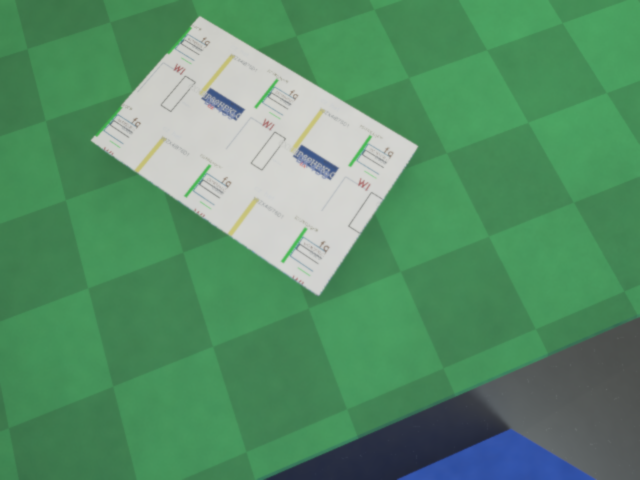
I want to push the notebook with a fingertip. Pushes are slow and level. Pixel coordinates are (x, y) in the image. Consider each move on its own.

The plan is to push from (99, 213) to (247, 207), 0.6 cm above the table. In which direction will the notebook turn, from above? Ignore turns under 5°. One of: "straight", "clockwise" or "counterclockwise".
counterclockwise

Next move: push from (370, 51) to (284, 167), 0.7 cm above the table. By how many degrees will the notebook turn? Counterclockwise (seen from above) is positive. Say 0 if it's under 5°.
-23

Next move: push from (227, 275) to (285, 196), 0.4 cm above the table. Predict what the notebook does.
It slides, and turns counterclockwise by about 20° (seen from above).

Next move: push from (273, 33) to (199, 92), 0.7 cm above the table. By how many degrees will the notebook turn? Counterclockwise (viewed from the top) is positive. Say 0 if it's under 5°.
25

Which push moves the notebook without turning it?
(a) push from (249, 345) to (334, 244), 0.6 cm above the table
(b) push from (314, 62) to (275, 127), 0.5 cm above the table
(b)

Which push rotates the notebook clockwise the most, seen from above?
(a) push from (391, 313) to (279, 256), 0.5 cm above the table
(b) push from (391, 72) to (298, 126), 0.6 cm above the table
(a)

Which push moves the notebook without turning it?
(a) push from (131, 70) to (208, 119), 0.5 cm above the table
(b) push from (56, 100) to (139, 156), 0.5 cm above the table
(a)

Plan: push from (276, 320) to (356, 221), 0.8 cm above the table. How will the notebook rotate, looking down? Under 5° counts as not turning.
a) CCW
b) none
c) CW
a

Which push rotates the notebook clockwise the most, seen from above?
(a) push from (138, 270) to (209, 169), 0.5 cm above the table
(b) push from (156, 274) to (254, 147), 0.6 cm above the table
(a)
